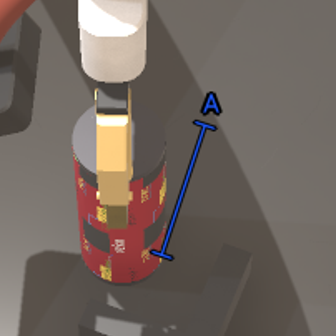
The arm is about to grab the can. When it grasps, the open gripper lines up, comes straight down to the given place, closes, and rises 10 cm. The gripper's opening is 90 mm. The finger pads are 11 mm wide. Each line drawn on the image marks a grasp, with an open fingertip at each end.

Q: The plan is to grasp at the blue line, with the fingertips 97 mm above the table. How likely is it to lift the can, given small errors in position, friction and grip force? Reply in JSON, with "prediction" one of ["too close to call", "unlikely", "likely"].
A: {"prediction": "unlikely"}
